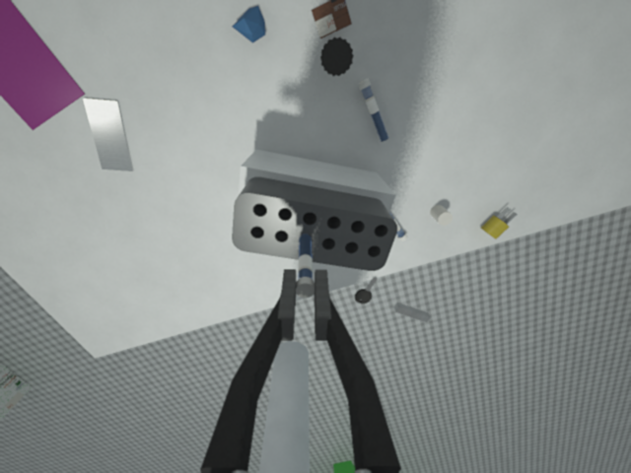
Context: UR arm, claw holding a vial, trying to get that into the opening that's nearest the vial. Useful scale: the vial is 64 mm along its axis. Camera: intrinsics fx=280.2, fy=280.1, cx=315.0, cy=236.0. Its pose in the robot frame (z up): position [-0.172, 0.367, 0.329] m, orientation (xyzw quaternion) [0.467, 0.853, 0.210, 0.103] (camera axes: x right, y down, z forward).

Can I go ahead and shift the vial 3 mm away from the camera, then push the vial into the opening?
Yes. It's already straight, so go ahead.
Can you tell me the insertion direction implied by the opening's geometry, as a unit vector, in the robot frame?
[0.00, 0.00, -1.00]
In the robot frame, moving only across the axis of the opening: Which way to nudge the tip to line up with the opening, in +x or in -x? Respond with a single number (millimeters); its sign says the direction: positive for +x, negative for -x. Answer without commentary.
2
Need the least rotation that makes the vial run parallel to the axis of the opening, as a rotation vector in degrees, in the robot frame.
[2, -1, 0]
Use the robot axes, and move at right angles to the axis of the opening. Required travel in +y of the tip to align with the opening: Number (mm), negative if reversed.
2
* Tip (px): (305, 238)
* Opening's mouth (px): (305, 240)
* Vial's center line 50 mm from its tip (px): (305, 276)
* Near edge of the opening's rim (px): (305, 234)
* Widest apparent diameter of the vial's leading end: 11 px
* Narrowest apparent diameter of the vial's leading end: 9 px
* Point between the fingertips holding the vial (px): (305, 280)
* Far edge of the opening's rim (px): (305, 246)
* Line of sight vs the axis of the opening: 28°
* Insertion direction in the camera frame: [-0.02, -0.45, 0.89]
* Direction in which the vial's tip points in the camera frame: [-0.03, -0.49, 0.87]
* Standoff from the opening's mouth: 3 mm
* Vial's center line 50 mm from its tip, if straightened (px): (304, 274)
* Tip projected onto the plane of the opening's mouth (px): (305, 237)
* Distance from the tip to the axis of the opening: 3 mm
